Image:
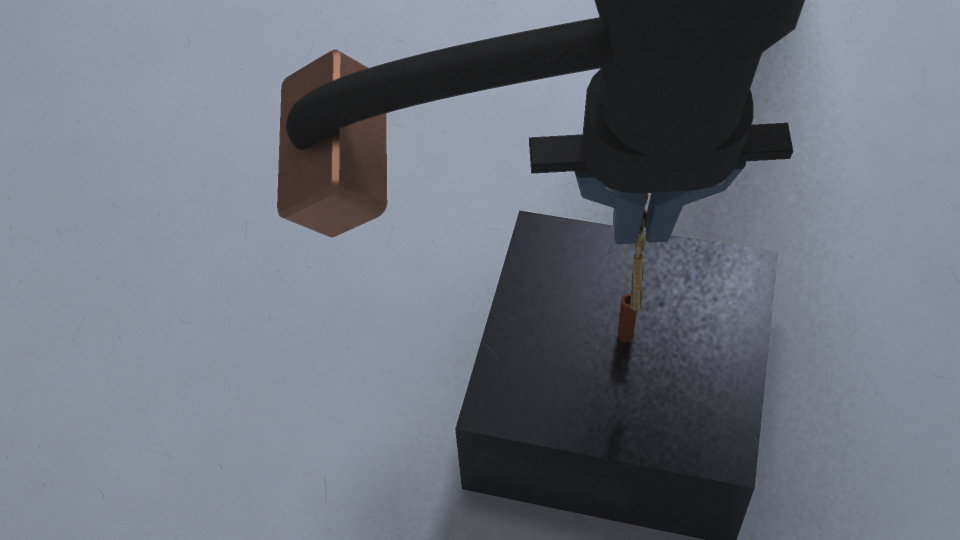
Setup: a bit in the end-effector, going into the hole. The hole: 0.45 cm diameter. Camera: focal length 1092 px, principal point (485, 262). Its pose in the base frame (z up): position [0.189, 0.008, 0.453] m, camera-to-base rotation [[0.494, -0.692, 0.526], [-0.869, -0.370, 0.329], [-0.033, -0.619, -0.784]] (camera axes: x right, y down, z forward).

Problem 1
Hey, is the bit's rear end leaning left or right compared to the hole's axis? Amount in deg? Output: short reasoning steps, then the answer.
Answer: Lower end at (635, 307)
30 mm back along its center line: (639, 246)
If it were straight, that would be at (641, 262)
The difference has a component of 3.7 px left
At about 2.61 px/mm, that's 3.7 / 2.61 = 1.4 mm
Its rear end leans asin(1.4 / 30) = 3° that way, so its lower end points right
Answer: left, 3 deg
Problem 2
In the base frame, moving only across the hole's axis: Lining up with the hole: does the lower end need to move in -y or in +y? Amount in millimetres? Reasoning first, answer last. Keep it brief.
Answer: Move right ≈ -2.8 mm, along [0.33, -0.94, 0.00]
Move away from the camera ≈ 11.8 mm, along [0.94, 0.33, 0.00]
y: -2.8 × -0.94 + 11.8 × 0.33 = 6.5 mm
Answer: +y, 6.5 mm
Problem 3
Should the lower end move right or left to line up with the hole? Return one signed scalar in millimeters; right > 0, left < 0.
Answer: -2.8
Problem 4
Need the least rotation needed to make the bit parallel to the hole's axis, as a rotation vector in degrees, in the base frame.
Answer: [8, -15, 0]
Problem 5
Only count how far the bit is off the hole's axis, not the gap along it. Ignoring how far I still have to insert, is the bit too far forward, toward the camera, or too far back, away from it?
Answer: It's too far forward.
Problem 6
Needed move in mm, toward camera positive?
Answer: -11.8 mm
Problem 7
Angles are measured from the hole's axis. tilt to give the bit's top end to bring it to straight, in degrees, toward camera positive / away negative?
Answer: +16°
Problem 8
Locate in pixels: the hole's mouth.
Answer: (629, 300)
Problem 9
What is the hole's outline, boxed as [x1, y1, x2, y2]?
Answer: [624, 295, 635, 304]
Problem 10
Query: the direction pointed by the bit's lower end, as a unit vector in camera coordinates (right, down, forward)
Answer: [0.03, 0.82, 0.58]
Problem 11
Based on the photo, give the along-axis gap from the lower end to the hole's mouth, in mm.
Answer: 11.2 mm
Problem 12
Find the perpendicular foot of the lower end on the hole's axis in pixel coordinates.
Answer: (631, 284)
